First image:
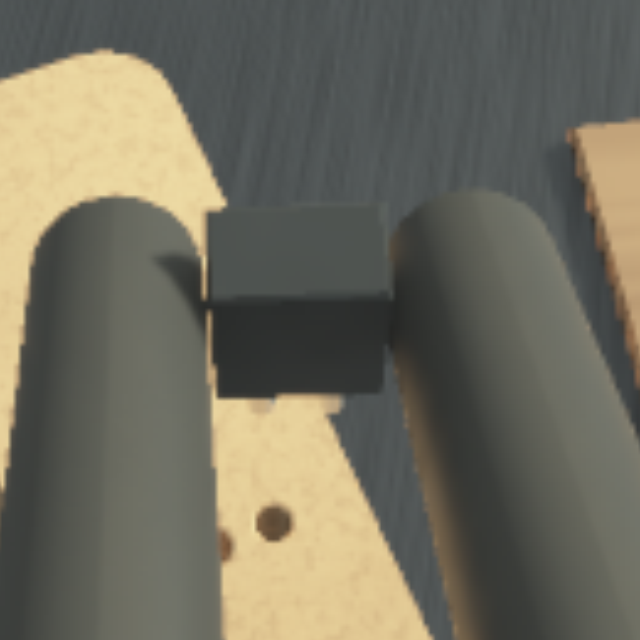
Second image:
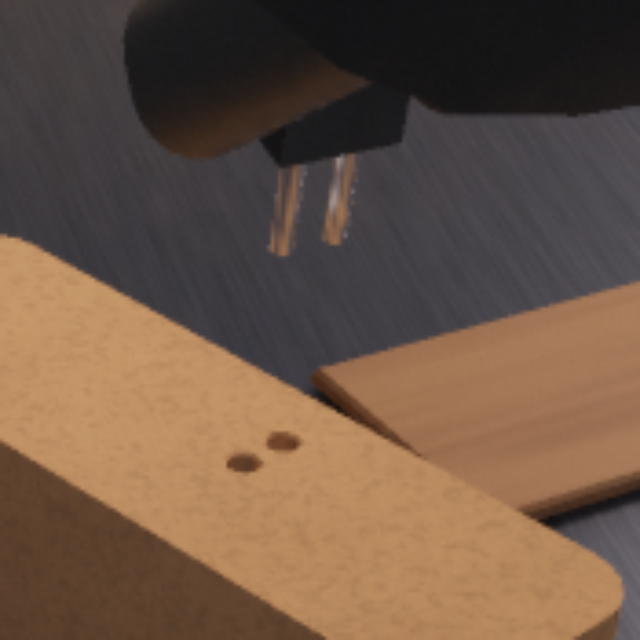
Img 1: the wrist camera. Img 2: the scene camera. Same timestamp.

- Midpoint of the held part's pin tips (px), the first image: (296, 401)
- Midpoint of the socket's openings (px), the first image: (243, 533)
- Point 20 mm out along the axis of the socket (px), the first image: (248, 419)
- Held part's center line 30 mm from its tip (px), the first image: (297, 254)
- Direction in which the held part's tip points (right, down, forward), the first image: [0.06, 0.52, 0.85]
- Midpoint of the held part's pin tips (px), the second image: (307, 243)
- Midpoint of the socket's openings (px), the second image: (262, 451)
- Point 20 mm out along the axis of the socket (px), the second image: (281, 247)
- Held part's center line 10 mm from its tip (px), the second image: (323, 144)
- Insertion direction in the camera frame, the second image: [-0.04, 0.74, 0.68]
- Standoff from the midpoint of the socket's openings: 18.8 mm
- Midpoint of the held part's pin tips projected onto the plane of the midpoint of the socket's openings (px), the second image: (288, 433)
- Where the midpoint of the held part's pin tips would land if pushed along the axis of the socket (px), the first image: (287, 508)
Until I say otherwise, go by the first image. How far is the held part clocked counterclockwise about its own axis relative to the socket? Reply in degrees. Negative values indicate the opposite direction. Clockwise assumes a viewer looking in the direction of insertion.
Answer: -21
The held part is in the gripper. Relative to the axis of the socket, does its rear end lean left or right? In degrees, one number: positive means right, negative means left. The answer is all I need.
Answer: -1
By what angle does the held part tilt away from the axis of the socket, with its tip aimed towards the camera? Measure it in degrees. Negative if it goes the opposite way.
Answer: -9
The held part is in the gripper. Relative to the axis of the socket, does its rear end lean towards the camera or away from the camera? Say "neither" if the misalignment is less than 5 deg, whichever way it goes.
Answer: Towards
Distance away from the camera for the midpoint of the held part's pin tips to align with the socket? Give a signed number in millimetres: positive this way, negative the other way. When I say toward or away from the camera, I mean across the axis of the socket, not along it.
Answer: -2.3
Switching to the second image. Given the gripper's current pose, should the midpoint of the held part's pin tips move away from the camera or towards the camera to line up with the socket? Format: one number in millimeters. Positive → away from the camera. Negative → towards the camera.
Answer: -3.4
